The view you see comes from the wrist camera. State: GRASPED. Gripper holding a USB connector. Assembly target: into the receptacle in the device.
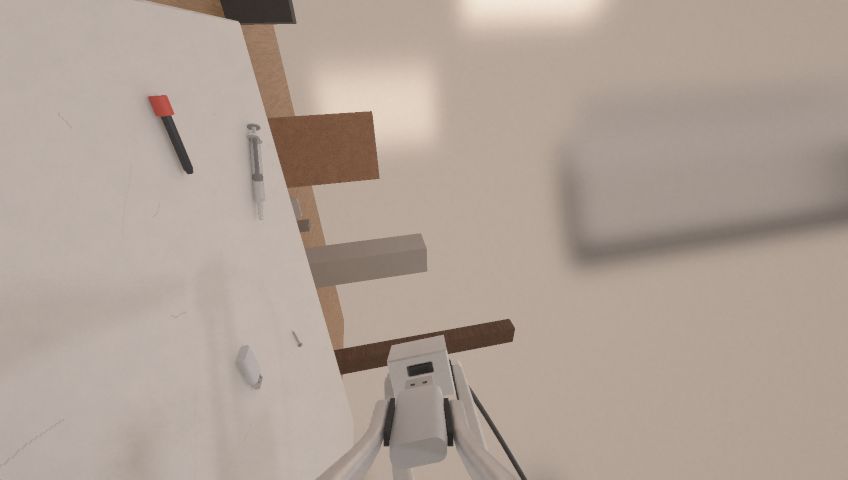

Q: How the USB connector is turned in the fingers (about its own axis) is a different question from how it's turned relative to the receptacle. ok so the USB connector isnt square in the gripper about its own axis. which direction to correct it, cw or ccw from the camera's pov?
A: cw
